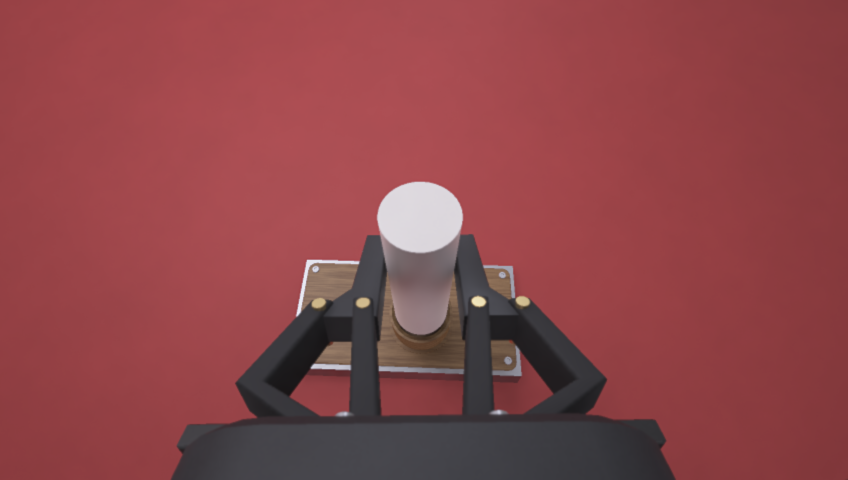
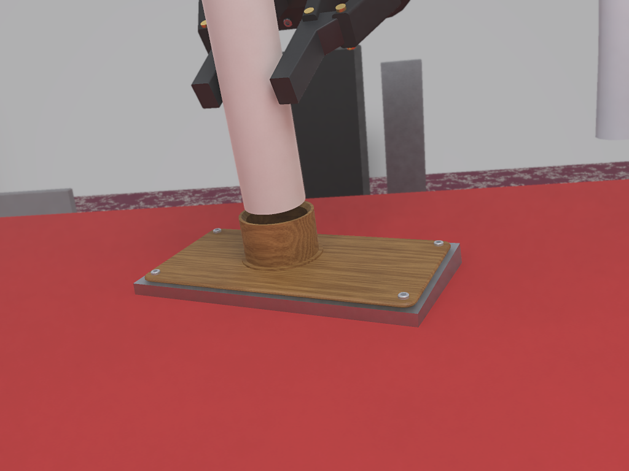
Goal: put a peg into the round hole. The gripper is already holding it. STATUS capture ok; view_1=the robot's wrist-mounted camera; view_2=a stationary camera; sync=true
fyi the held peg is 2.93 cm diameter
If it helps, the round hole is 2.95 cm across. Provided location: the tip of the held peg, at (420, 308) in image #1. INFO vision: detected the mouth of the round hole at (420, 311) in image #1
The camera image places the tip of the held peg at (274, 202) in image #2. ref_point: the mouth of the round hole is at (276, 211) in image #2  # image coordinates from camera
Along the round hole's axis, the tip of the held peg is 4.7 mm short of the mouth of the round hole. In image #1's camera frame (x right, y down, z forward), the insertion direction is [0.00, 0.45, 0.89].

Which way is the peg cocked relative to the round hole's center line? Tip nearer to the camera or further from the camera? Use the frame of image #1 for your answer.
nearer

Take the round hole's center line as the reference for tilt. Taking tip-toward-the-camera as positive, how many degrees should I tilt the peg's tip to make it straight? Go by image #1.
-3 degrees
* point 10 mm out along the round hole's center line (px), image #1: (420, 305)
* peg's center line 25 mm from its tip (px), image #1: (420, 291)
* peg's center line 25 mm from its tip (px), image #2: (265, 151)
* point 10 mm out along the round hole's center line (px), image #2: (273, 191)
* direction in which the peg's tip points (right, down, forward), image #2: [0.14, 0.90, 0.41]
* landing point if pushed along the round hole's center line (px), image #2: (276, 211)
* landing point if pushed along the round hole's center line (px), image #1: (420, 311)

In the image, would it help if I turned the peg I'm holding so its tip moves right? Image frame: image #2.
No

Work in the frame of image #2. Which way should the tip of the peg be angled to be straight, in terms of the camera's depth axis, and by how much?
Toward the camera, 3°

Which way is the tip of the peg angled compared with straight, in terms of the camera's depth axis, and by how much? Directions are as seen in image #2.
Away from the camera, 3°
